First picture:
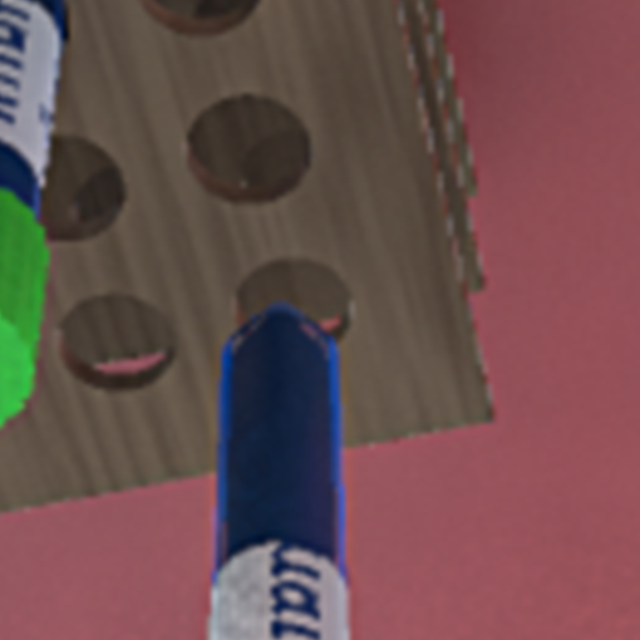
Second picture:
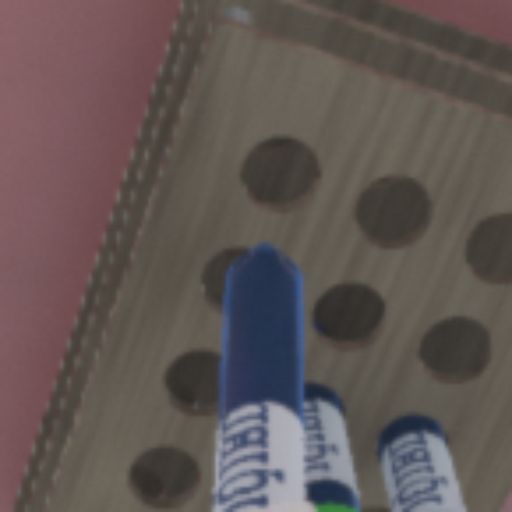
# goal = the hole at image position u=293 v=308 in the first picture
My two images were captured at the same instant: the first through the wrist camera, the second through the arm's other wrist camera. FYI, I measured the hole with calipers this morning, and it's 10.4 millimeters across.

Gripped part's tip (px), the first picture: (280, 314)
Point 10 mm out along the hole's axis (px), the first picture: (292, 377)
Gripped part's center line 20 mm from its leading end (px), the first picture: (280, 440)
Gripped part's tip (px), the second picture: (264, 250)
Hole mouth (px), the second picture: (280, 175)
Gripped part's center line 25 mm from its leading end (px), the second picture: (262, 356)
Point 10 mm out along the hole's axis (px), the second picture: (286, 205)
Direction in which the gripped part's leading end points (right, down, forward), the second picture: [0.00, -0.62, 0.78]
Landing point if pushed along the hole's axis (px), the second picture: (260, 218)
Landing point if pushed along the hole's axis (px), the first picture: (282, 245)
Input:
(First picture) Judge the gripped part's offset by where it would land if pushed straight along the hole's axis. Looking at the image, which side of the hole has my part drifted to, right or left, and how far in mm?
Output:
Left, 1.1 mm
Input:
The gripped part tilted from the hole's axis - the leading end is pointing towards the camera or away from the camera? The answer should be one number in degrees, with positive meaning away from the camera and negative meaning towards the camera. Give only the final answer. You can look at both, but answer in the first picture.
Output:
6.2
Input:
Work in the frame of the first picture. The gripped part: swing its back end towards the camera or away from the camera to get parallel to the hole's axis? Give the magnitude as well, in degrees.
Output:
6.2° away
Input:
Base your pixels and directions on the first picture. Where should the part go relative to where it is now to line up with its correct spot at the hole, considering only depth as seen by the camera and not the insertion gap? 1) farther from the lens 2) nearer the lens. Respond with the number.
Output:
1
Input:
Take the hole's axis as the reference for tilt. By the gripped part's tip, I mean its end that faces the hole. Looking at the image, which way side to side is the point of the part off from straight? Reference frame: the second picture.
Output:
Right
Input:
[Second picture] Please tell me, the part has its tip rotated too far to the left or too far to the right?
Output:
Too far to the right.
